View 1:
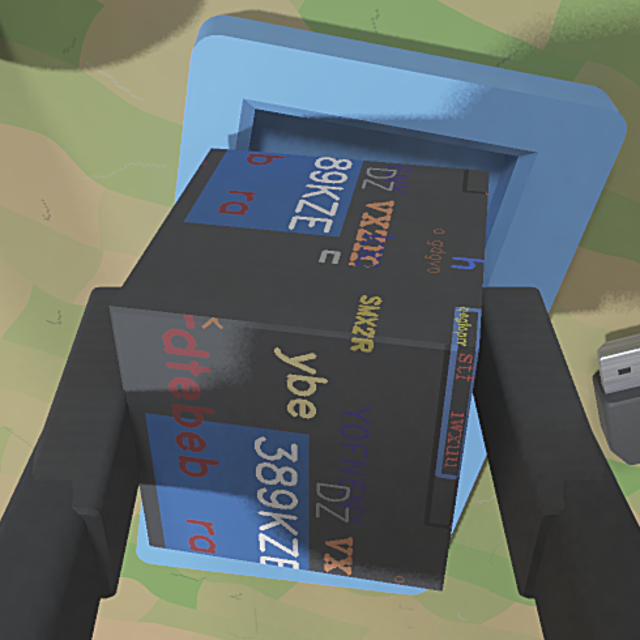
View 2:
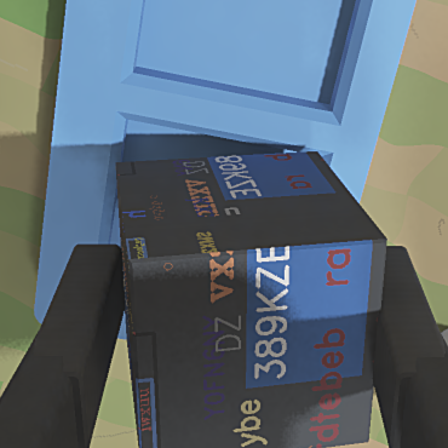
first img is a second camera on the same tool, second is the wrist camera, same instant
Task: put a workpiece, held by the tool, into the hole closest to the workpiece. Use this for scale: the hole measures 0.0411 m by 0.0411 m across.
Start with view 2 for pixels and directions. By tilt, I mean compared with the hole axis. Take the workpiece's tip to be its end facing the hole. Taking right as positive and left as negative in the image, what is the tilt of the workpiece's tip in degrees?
-11°

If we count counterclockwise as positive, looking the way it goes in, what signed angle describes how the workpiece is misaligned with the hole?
11°

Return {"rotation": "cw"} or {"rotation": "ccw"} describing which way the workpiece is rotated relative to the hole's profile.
{"rotation": "ccw"}

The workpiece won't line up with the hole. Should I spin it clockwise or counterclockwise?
Spin it 11° clockwise.

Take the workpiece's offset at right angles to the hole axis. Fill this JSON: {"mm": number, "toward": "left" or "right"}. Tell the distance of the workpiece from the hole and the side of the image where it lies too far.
{"mm": 2.8, "toward": "right"}
